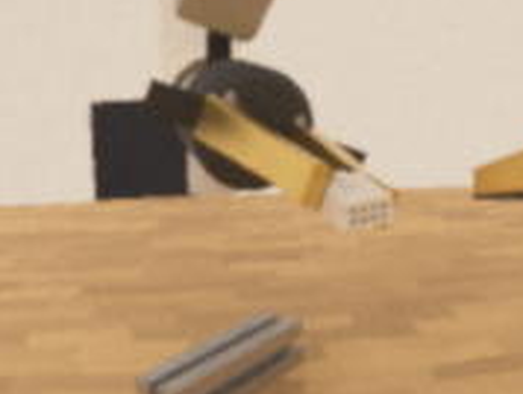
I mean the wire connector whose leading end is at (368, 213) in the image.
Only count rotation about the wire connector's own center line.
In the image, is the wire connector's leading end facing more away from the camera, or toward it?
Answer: Toward
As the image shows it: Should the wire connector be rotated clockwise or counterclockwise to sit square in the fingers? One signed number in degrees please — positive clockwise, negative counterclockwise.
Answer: 26
